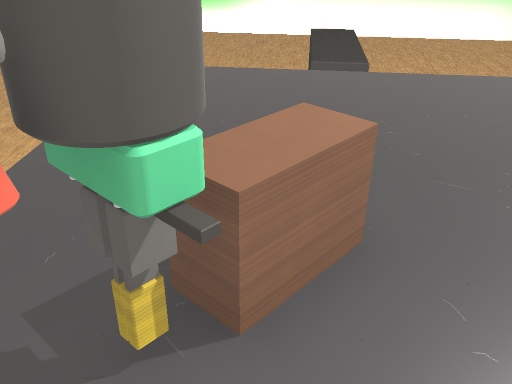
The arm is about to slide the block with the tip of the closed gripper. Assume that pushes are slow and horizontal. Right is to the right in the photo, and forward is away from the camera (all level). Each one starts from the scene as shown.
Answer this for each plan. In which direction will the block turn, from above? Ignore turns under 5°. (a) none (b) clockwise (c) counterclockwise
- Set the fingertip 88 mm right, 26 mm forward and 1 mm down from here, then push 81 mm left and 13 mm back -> b
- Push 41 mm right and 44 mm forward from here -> a
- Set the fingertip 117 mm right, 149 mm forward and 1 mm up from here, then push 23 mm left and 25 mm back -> a
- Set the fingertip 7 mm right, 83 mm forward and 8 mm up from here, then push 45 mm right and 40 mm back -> c
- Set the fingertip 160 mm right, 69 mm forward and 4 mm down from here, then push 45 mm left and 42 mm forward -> c
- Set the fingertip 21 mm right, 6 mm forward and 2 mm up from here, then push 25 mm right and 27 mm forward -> a
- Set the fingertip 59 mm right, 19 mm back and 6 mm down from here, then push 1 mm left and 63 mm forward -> b
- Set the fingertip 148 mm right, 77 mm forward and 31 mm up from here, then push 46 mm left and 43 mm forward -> c
